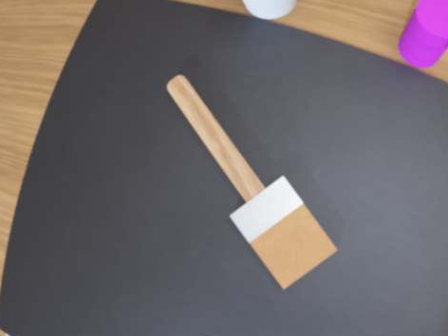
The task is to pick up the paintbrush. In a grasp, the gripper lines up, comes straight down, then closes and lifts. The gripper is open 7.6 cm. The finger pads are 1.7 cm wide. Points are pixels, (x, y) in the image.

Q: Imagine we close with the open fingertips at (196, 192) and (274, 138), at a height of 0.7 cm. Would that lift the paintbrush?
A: Yes.
